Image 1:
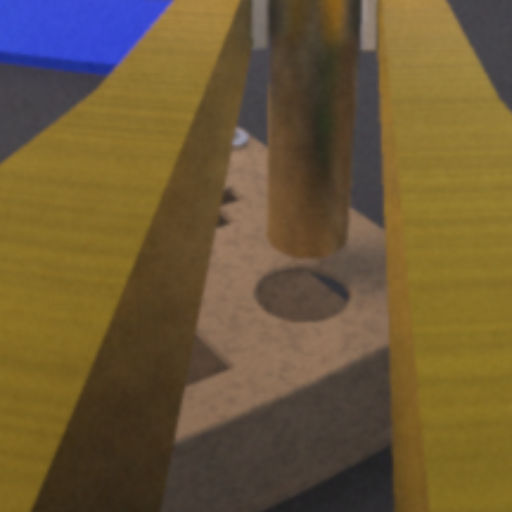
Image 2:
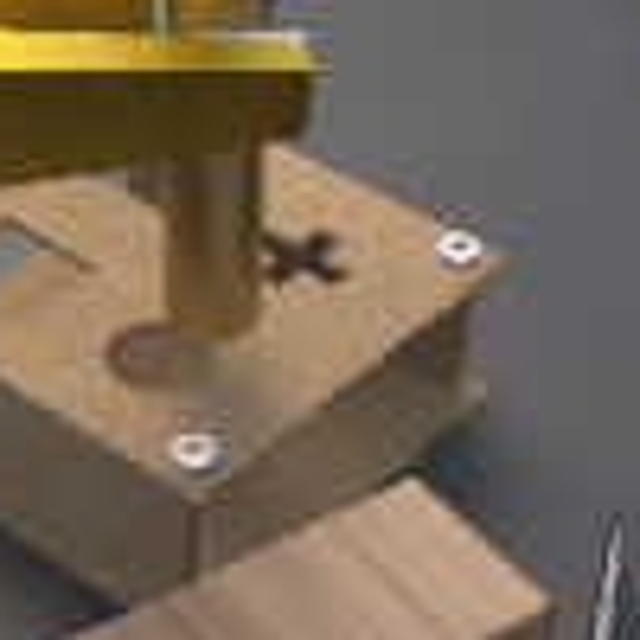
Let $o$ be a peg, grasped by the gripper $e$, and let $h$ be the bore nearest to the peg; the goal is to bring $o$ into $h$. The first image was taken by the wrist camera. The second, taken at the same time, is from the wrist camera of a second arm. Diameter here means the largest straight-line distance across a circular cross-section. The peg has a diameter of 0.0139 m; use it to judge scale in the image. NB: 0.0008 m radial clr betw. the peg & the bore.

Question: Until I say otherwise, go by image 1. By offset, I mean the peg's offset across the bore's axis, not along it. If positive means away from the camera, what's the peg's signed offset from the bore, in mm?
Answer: +7.2 mm
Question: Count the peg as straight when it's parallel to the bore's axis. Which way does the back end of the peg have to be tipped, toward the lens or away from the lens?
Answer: Away from the lens
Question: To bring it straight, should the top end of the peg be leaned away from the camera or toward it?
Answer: Lean it 2 degrees away from the camera.
